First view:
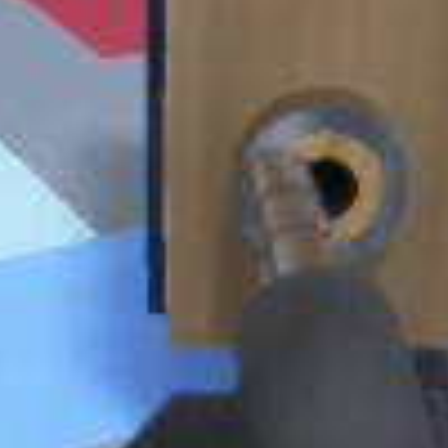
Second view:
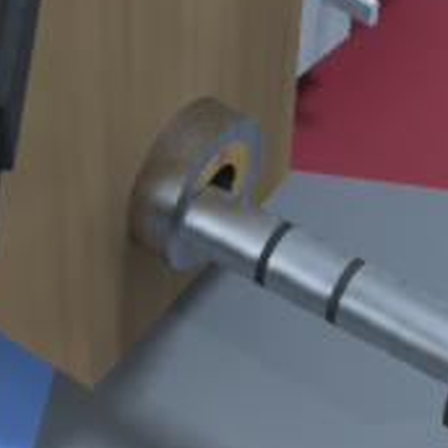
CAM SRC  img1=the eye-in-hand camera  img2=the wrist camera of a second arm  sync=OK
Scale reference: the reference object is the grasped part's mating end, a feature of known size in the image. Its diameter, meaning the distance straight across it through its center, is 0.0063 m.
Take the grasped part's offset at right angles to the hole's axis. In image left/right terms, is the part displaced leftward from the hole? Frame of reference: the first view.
Yes

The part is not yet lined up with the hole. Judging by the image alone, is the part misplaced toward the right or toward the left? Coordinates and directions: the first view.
Toward the left

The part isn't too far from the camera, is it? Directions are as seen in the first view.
No, it isn't.

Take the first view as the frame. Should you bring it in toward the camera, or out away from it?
Out away from it
